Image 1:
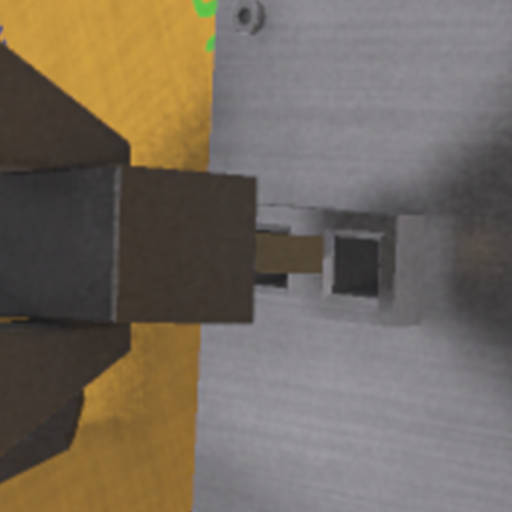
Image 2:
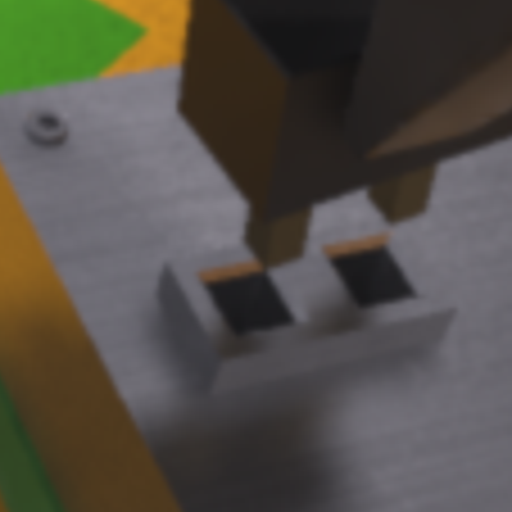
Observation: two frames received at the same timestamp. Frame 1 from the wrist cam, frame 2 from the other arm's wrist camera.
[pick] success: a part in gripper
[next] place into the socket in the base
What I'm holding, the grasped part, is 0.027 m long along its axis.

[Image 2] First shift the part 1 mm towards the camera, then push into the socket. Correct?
Not yet. Swing the part's tail end 6.6 degrees right and 3.4 degrees away from the camera, pivoting on its tip. Twist it 4.2 degrees clockwise, as seen from its tail end. Then make that move, and push it straight in.
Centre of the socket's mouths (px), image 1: [305, 262]
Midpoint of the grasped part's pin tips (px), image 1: [270, 255]
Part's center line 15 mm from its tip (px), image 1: [147, 249]
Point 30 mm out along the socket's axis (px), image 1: [81, 267]
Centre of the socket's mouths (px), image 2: [315, 283]
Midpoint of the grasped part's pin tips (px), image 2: [335, 226]
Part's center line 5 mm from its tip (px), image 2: [344, 185]
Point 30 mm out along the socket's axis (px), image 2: [421, 19]
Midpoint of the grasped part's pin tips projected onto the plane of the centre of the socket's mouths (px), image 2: [316, 274]
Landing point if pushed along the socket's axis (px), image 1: [310, 255]
